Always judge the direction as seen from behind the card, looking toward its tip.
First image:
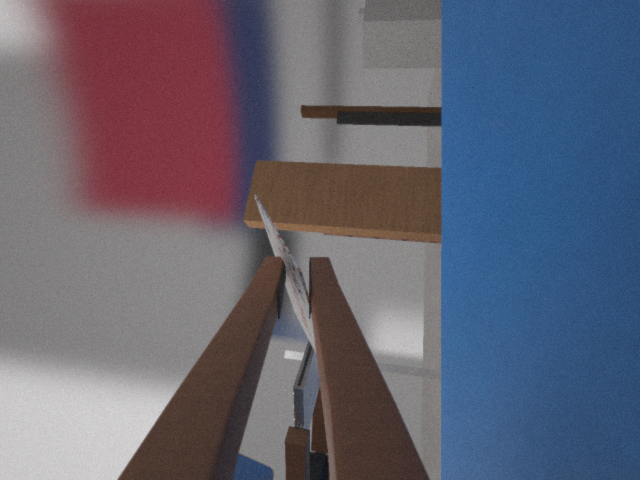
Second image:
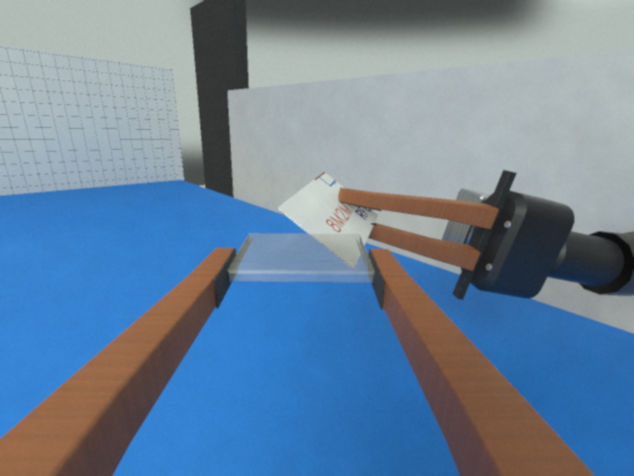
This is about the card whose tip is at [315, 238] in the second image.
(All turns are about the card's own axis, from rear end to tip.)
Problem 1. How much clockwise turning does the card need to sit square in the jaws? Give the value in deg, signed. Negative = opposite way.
+24
